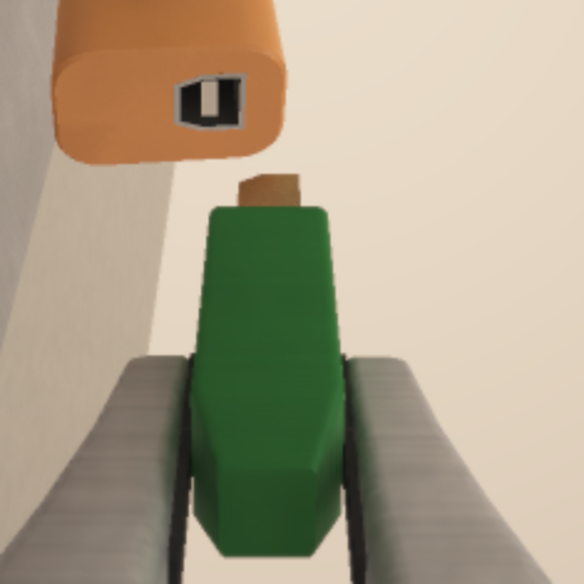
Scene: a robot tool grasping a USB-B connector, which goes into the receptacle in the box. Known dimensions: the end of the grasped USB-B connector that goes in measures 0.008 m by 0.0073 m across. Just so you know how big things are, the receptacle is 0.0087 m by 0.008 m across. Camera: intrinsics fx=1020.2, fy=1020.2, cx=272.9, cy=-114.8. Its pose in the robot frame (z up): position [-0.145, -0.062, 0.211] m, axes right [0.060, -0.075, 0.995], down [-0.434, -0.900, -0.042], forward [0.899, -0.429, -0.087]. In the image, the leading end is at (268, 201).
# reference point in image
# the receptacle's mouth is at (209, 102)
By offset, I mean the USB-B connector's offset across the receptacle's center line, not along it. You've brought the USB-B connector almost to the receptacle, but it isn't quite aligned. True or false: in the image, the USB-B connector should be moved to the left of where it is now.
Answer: True
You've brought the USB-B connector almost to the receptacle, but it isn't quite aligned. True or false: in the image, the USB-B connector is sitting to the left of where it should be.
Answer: False
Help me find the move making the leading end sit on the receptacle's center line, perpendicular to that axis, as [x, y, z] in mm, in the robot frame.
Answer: [-1.2, 1.2, -5.9]
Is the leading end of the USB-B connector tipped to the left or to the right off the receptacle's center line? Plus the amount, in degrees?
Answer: Right, 5°
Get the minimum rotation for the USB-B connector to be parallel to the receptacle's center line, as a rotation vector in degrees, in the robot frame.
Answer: [2, 5, 18]
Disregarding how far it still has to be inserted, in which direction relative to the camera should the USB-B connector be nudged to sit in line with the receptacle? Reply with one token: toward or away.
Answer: toward
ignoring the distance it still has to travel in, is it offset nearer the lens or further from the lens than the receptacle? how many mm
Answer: further from the lens, 1.3 mm
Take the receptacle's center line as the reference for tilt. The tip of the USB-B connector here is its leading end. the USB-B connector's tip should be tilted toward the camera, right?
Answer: yes
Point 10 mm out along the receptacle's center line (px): (214, 159)
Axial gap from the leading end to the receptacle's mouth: 0.0166 m
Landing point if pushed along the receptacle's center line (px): (254, 103)
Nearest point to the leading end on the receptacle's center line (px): (218, 201)
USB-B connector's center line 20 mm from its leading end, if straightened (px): (290, 353)
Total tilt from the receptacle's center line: 19°
